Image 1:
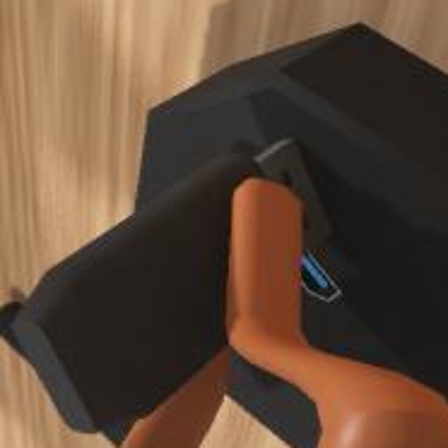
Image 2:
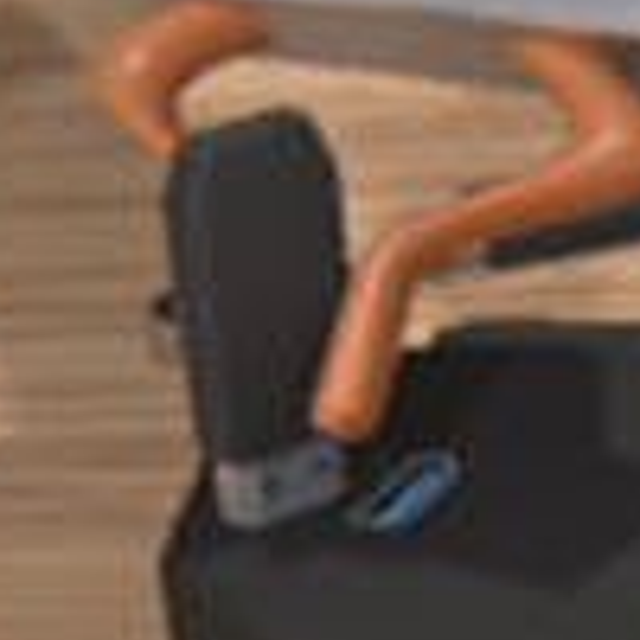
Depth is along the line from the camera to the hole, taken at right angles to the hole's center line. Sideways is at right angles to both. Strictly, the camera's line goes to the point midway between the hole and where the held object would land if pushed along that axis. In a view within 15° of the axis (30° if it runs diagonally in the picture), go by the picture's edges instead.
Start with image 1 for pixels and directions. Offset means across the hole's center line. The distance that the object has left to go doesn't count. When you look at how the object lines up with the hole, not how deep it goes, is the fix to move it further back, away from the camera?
Yes
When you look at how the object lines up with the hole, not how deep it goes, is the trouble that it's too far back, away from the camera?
No
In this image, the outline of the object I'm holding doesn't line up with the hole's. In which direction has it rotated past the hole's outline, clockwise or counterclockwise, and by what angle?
Clockwise, 24°.
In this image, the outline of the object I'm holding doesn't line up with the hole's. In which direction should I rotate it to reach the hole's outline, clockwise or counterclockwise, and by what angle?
Counterclockwise, 24°.
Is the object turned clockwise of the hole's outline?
Yes.
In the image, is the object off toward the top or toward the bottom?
Top
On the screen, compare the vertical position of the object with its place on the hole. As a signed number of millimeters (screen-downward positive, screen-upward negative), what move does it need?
+7 mm
